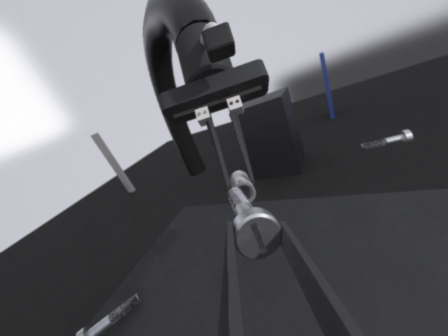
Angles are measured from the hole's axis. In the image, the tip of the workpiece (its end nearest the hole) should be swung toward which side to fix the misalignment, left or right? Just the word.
right
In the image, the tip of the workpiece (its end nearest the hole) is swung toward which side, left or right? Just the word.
left
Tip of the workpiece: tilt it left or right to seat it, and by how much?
Right by 6°
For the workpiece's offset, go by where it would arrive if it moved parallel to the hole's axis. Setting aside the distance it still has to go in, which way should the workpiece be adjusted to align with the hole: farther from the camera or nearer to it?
Farther
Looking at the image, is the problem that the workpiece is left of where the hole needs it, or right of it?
It's left of it.
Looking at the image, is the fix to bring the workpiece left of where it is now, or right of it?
The fix is to bring it right.
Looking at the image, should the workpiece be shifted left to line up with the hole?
No
